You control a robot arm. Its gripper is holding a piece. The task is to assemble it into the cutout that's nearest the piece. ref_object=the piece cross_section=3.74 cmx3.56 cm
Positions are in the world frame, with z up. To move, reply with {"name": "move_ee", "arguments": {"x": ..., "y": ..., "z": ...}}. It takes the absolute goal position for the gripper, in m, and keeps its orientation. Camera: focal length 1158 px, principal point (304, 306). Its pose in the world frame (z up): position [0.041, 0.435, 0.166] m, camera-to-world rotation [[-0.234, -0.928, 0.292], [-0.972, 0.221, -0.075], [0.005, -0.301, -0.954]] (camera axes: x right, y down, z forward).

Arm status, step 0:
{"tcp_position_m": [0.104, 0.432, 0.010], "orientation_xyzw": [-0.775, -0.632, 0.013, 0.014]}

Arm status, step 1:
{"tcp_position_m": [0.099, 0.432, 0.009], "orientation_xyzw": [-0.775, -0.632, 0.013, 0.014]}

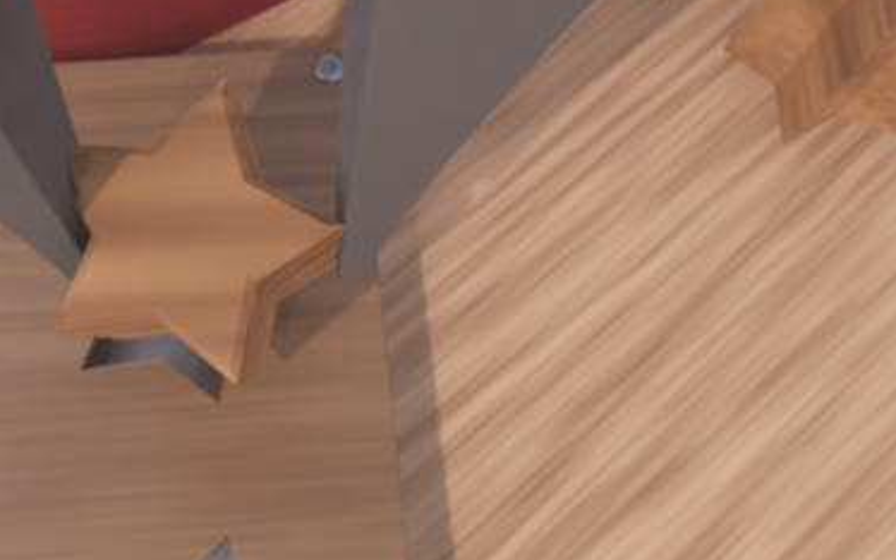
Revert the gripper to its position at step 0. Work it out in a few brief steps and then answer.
Now at [0.099, 0.432, 0.009]
Move by [0.005, 0.000, 0.001]
x: 0.099 + 0.005 = 0.104
y: 0.432 + 0.000 = 0.432
z: 0.009 + 0.001 = 0.010
Answer: {"name": "move_ee", "arguments": {"x": 0.104, "y": 0.432, "z": 0.010}}
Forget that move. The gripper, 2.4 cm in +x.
{"name": "move_ee", "arguments": {"x": 0.123, "y": 0.432, "z": 0.009}}
